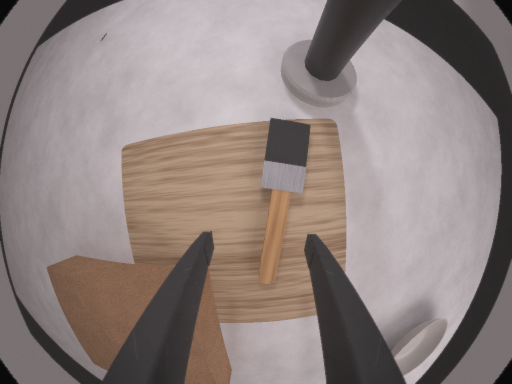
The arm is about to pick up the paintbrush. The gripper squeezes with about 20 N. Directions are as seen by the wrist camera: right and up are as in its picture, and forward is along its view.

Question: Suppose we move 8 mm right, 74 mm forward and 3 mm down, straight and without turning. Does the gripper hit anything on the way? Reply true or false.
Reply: true

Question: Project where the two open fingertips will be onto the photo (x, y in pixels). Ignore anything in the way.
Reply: (234, 226) and (295, 227)
